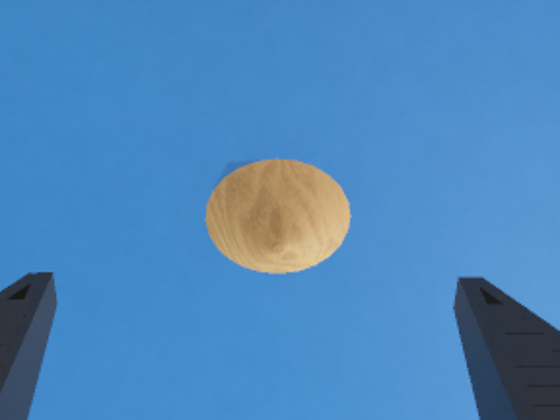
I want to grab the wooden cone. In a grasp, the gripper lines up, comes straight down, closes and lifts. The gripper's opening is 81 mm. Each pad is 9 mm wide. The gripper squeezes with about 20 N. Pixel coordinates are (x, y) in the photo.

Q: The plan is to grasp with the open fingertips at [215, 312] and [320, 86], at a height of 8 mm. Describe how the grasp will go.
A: It slips out of the fingers as they lift.
